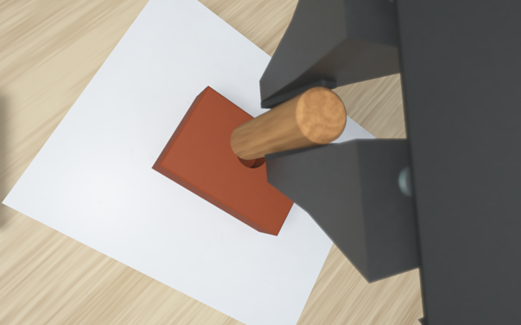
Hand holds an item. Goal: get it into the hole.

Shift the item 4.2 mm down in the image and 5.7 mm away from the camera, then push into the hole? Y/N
No. Tilt the item's back end 3° away from the camera, pivoting on its tip. Then make that move, and guide it straight in.
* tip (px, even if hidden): (247, 141)
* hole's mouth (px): (252, 151)
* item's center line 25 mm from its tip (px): (270, 133)
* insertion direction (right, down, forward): [-0.39, 0.07, 0.92]
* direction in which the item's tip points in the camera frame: [-0.34, 0.06, 0.94]
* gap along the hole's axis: 10.9 mm
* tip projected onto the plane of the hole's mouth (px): (237, 145)
